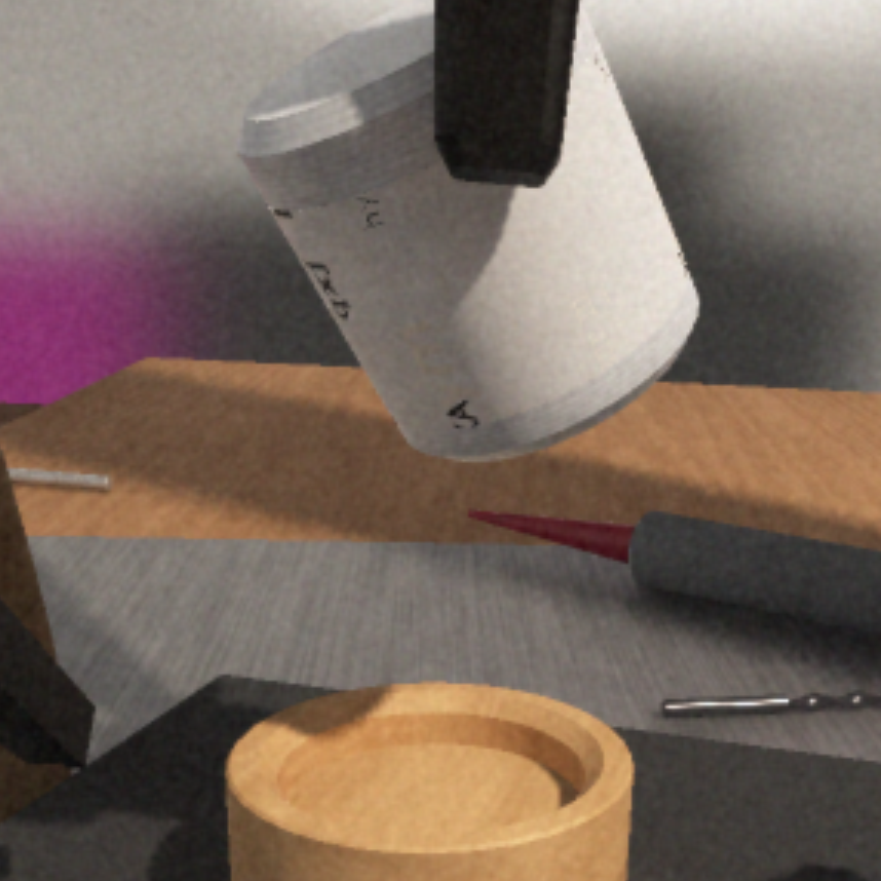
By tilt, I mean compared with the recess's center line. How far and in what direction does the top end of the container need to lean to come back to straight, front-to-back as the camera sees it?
17° away from the camera
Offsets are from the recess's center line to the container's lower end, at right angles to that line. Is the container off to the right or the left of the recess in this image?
The right
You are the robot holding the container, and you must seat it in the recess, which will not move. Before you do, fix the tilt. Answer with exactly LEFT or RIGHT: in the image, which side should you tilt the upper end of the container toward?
RIGHT
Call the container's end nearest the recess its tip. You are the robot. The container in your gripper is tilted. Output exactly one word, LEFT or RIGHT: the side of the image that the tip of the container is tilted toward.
RIGHT
